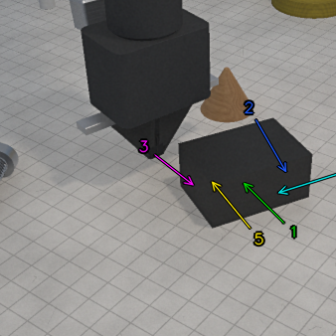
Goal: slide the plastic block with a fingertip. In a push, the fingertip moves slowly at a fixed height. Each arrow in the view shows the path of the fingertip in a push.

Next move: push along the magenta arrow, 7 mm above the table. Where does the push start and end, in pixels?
From [155, 155] to [192, 184]

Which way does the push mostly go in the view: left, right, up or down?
right

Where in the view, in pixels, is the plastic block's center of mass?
[244, 170]

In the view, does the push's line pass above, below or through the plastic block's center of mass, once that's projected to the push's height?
Below it

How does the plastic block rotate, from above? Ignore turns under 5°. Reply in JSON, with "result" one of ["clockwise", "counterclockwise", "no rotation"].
{"result": "counterclockwise"}
